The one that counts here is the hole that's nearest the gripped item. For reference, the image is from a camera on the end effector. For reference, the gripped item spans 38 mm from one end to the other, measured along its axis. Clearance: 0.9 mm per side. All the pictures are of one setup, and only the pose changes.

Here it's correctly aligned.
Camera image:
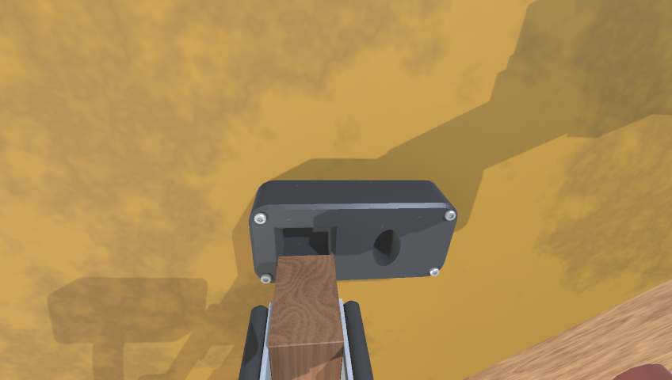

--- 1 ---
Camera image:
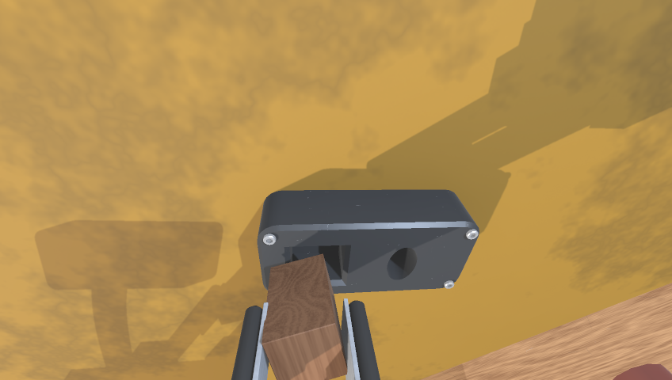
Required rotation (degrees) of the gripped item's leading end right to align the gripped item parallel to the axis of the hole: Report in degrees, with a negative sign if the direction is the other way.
2.5
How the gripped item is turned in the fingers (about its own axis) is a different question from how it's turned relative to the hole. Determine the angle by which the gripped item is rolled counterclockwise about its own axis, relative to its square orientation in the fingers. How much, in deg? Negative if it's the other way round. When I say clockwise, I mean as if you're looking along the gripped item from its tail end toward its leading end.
13.7
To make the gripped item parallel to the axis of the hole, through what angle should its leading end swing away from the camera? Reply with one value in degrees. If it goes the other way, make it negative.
-16.4
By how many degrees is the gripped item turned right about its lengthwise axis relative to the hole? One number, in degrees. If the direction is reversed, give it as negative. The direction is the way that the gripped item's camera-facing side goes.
-13.4
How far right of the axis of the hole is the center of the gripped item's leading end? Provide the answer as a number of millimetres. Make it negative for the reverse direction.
-6
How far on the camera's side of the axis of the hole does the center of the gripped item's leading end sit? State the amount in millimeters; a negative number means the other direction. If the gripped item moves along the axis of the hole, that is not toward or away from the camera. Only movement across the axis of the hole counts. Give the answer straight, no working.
-1
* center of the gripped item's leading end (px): (303, 281)
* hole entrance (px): (317, 267)

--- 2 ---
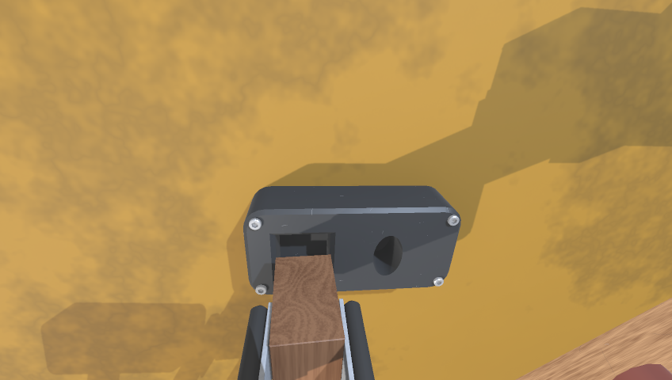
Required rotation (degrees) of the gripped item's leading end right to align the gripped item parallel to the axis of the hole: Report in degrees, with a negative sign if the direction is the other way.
2.1
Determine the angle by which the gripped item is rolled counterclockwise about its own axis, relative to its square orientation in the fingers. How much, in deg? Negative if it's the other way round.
0.0
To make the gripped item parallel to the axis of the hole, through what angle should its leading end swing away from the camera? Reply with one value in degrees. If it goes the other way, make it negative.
2.5
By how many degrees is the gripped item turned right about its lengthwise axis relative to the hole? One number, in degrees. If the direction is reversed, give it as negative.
0.0
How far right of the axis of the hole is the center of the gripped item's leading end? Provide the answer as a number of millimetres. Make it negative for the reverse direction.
0
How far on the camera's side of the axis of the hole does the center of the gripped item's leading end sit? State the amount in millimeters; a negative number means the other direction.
-2
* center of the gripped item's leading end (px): (303, 276)
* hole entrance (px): (303, 259)

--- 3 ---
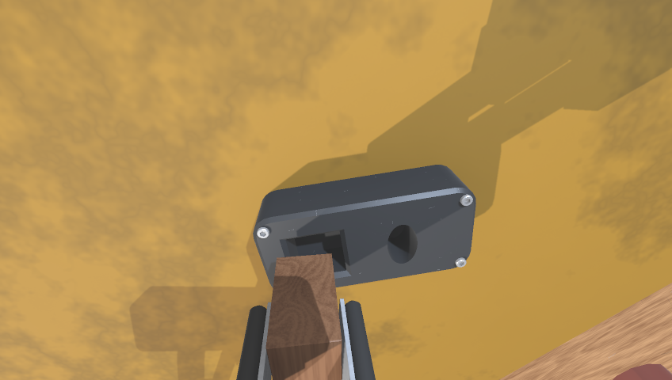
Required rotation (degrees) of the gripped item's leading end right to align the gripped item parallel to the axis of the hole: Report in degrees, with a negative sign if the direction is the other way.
1.5
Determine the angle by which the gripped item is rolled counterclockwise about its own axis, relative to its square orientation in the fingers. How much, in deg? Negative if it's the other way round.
3.5
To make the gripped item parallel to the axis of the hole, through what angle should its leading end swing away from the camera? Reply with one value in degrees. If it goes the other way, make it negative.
-0.2
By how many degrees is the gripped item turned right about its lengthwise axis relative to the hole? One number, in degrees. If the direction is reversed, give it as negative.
7.3
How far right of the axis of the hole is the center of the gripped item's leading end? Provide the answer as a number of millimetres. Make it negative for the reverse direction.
-5
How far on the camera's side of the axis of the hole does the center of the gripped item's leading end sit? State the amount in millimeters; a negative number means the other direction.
-1
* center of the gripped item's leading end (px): (306, 275)
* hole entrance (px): (317, 258)

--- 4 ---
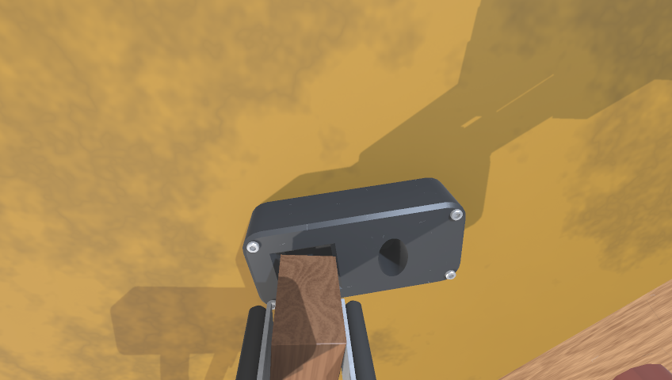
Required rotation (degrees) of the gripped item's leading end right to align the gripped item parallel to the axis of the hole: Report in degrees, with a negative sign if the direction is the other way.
0.0
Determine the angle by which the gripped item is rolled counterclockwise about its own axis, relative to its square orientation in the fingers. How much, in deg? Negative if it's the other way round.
-4.8
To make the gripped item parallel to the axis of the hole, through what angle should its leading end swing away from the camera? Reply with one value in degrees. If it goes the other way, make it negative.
0.0
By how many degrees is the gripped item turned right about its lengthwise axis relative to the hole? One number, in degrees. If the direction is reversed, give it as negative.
14.4
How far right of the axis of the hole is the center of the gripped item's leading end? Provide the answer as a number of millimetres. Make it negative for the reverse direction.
-1
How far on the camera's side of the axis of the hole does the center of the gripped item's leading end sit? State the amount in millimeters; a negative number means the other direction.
4
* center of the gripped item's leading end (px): (306, 275)
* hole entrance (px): (307, 272)

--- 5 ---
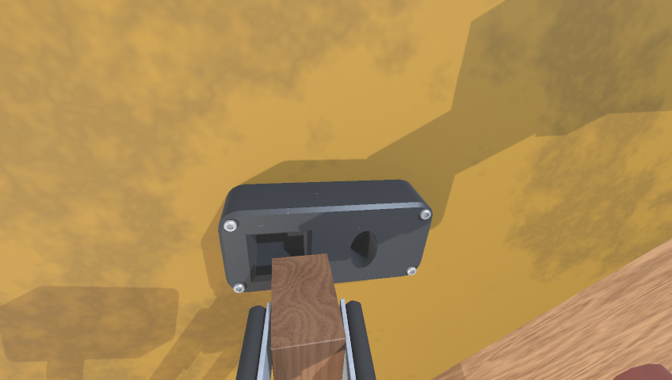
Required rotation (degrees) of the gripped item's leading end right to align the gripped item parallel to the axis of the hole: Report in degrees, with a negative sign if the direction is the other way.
0.0
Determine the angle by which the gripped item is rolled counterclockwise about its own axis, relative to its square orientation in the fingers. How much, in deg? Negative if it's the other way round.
0.0
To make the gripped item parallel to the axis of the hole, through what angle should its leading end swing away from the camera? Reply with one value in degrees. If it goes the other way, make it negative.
0.0
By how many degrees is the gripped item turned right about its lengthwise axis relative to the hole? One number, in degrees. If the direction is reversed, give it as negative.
-0.7
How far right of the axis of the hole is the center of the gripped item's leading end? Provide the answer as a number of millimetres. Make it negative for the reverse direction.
8
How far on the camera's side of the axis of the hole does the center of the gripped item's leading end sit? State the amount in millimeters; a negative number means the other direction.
-1
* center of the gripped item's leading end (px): (300, 275)
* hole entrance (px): (280, 257)

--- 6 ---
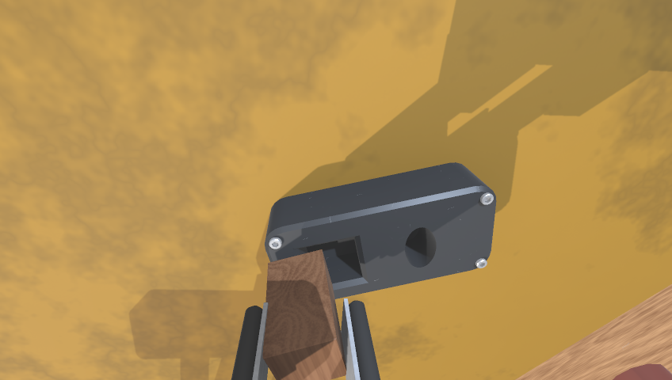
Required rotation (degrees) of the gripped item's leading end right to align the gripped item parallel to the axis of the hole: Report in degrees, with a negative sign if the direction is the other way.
3.5
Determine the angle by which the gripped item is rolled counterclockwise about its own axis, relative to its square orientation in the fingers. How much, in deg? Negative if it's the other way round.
13.4
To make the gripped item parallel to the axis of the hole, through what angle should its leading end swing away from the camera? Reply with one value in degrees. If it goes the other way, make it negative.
2.5
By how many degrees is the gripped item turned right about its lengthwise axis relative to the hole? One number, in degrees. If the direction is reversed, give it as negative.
-0.3
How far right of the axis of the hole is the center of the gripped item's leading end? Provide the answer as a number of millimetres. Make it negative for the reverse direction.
-13
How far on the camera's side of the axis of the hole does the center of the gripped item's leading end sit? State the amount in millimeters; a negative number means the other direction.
-1
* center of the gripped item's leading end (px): (301, 273)
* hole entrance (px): (332, 266)
